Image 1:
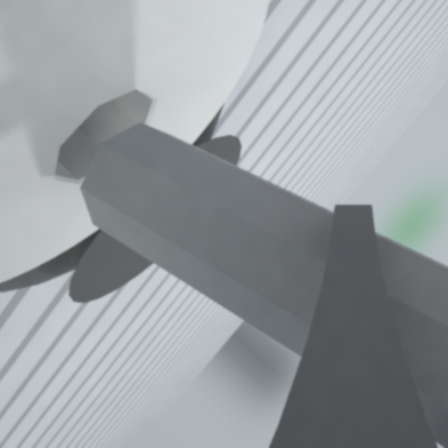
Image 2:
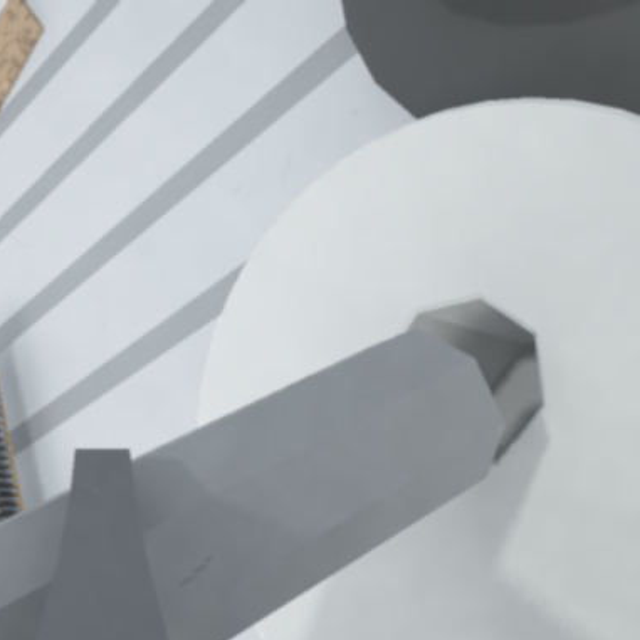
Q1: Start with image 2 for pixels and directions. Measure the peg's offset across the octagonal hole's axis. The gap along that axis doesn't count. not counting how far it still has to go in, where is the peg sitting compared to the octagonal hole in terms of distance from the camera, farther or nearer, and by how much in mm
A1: nearer, 3 mm
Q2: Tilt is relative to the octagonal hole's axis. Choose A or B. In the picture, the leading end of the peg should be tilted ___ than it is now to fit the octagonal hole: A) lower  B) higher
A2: A
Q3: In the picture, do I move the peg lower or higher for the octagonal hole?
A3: Move it higher in the picture.
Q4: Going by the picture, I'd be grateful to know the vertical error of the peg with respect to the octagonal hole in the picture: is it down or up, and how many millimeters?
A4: Down, 4 mm
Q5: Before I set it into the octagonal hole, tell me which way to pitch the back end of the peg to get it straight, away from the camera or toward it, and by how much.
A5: Toward the camera by 7.7°
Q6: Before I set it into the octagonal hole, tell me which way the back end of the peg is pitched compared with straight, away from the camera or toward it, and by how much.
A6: Away from the camera by 7.7°
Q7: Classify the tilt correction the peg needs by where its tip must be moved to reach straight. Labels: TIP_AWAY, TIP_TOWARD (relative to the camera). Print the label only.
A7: TIP_AWAY
